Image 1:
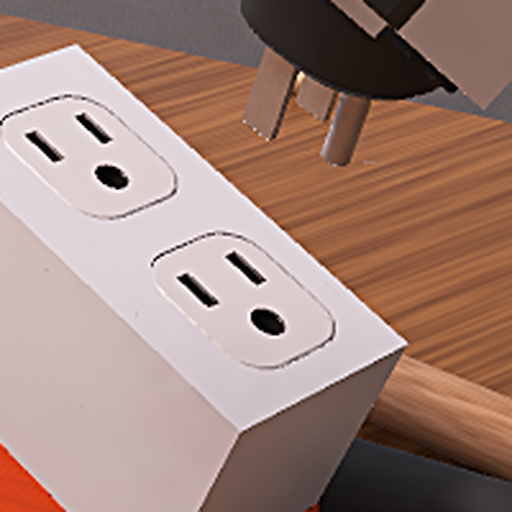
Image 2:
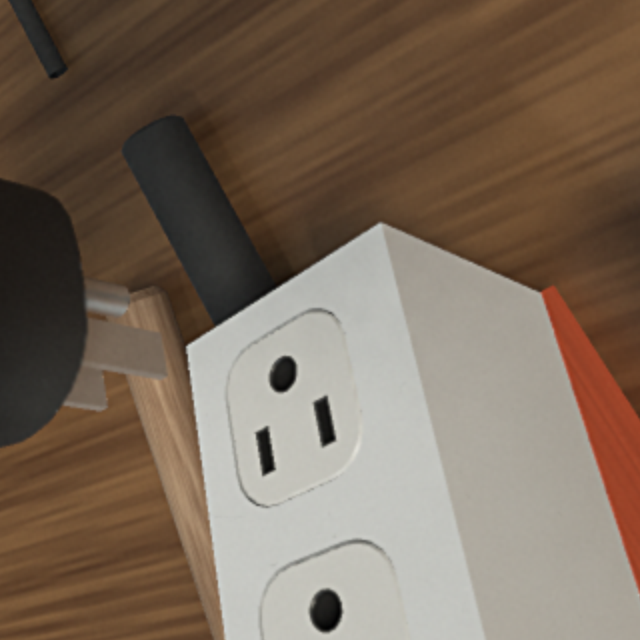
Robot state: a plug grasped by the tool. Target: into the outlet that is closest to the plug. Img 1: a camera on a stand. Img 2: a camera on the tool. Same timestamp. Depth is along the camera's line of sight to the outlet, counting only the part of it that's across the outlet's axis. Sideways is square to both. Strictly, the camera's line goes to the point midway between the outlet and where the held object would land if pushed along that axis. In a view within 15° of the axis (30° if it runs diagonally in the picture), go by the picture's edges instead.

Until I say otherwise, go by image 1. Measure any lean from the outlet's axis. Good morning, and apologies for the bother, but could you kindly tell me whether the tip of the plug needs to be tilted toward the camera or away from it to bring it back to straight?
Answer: Away

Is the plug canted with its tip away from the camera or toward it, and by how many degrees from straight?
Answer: Tip toward the camera, 2.2°

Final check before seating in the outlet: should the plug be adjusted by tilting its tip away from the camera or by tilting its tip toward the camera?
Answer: It should be adjusted by tilting its tip 2.2° away from the camera.

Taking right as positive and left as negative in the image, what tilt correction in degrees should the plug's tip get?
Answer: -6.2°

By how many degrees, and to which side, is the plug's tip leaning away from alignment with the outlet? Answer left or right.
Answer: 6.2 degrees, right

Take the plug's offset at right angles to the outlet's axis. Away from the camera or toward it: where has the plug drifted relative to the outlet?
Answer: Toward it

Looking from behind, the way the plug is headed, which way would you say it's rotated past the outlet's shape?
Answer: Clockwise.

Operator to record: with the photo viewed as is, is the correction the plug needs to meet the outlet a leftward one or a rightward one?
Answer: Rightward

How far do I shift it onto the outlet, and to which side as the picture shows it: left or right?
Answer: 2.4 mm to the right
